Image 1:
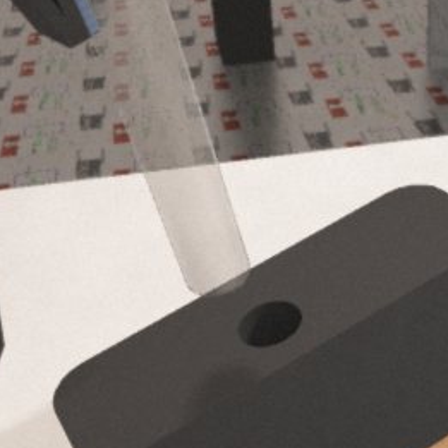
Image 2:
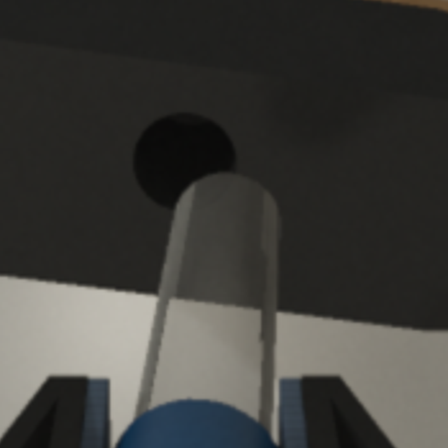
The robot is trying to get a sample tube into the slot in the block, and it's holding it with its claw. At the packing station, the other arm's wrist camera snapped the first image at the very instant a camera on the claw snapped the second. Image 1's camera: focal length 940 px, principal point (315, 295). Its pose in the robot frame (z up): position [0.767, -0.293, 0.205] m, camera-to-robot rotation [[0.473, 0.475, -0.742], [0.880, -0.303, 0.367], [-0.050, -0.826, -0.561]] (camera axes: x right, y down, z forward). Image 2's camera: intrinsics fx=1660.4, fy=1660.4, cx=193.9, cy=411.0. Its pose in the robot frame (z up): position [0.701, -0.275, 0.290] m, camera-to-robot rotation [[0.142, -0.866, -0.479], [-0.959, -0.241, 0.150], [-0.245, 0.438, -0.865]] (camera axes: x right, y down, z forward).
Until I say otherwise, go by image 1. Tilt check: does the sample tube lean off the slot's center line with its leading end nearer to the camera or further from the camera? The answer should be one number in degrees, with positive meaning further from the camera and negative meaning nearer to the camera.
1
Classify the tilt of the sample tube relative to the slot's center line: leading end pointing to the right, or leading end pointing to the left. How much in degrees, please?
2 degrees left
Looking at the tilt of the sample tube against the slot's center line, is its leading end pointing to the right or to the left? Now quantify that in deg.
2 degrees left
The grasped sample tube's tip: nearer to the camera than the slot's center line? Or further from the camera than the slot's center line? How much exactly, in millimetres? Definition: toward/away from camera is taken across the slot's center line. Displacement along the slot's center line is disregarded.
0.5 mm nearer
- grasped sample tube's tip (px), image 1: (219, 276)
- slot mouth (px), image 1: (269, 323)
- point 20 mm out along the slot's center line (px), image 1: (239, 244)
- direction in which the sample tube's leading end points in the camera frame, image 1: [0.20, 0.74, 0.64]
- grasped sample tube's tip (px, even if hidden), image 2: (227, 220)
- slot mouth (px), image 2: (184, 162)
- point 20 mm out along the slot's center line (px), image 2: (179, 223)
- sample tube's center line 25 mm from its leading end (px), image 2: (217, 305)
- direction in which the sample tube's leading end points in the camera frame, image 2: [0.06, -0.45, 0.89]
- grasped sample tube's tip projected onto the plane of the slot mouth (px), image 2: (228, 174)
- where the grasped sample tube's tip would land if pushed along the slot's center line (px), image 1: (243, 335)
